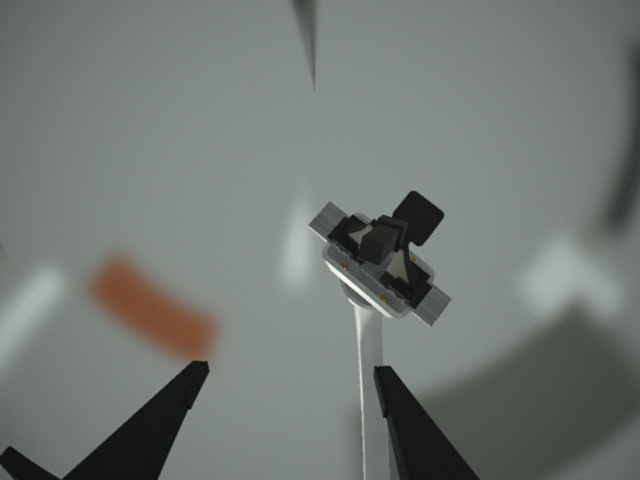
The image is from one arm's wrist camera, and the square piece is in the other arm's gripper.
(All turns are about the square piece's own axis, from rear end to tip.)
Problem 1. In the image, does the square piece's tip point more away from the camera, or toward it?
Toward

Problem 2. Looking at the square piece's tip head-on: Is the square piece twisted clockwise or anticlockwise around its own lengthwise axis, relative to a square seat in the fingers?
Anticlockwise

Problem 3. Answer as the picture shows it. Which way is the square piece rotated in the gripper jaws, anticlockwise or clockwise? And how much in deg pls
20° anticlockwise

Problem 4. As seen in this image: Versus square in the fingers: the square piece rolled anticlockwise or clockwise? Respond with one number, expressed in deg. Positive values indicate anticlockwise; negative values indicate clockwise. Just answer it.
20
